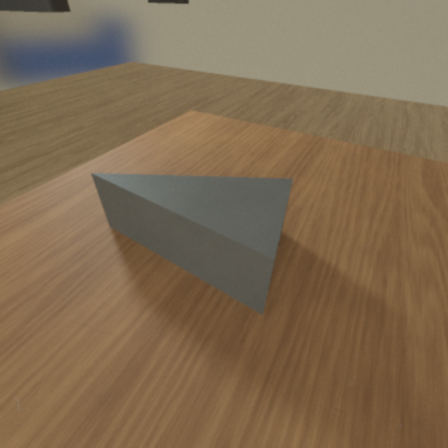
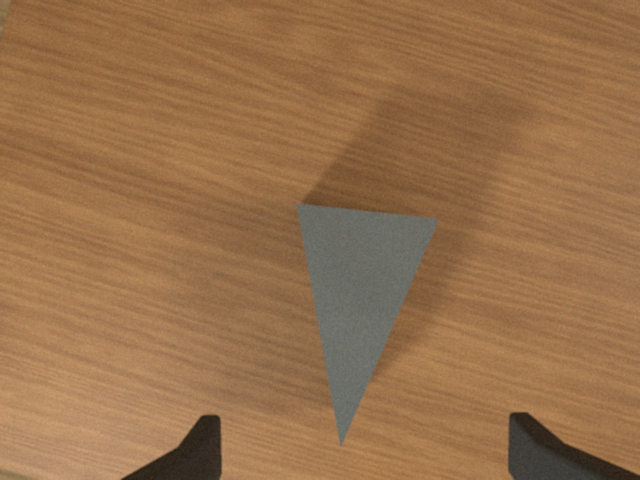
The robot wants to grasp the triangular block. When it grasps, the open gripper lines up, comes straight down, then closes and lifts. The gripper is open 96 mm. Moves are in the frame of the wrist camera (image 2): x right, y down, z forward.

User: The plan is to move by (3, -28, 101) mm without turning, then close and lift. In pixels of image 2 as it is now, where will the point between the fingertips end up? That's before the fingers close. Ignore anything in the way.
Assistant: (352, 314)

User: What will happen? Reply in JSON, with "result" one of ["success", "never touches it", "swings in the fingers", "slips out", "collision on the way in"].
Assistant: {"result": "success"}
